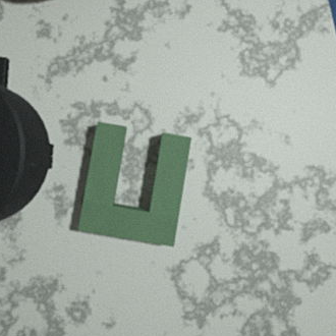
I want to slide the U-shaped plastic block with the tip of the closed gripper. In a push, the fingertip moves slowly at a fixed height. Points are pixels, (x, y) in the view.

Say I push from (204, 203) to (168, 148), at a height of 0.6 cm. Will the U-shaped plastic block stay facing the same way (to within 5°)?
No.
